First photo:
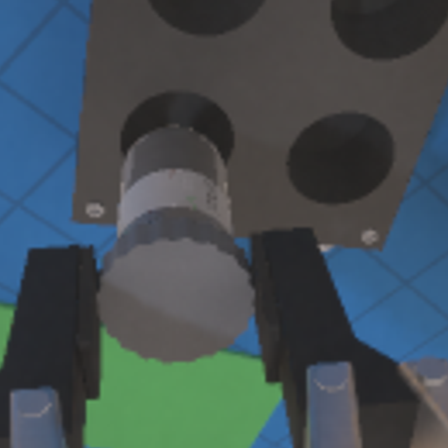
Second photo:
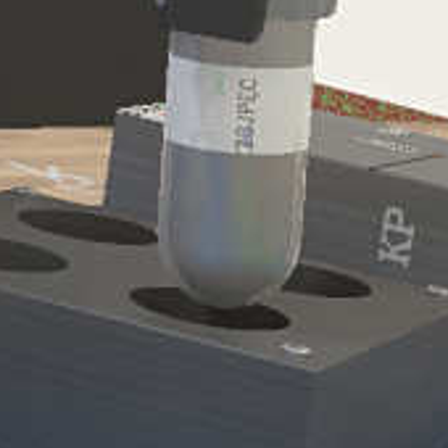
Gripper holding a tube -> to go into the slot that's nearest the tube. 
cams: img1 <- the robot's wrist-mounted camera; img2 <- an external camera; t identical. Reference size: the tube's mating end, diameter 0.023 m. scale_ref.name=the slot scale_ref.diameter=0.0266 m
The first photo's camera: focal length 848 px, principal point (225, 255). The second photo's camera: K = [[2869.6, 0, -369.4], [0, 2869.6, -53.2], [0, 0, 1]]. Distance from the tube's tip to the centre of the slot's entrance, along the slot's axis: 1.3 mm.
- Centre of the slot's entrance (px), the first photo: (177, 141)
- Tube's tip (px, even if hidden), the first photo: (173, 153)
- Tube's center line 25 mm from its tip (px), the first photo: (174, 211)
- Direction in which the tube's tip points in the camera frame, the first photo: [-0.06, -0.58, 0.81]
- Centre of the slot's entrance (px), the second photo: (209, 308)
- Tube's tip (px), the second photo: (223, 304)
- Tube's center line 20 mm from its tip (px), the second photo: (232, 185)
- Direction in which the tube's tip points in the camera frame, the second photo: [-0.04, 0.99, 0.13]
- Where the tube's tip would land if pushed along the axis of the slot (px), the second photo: (222, 312)
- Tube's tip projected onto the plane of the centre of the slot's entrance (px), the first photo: (173, 150)
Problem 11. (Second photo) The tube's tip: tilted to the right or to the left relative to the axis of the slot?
Right
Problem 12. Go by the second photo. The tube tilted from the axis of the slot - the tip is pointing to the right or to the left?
Right
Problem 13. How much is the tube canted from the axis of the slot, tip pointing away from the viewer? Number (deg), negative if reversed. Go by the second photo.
1
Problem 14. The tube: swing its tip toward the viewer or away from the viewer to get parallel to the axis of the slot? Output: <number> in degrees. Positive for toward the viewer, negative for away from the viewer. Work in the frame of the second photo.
1
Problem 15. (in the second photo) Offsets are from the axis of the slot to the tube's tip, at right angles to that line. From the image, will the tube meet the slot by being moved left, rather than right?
Yes
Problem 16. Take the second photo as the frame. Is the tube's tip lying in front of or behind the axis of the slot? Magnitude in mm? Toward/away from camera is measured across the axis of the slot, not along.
1.5 mm in front
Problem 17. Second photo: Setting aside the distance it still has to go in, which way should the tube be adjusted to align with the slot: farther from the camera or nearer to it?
Farther
